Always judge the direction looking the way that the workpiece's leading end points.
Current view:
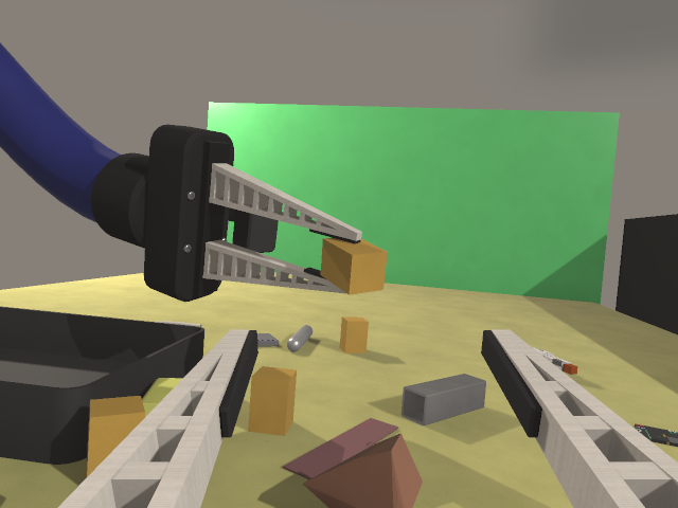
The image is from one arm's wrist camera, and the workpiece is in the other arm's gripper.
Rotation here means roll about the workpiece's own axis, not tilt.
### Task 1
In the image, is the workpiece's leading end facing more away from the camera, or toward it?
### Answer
toward
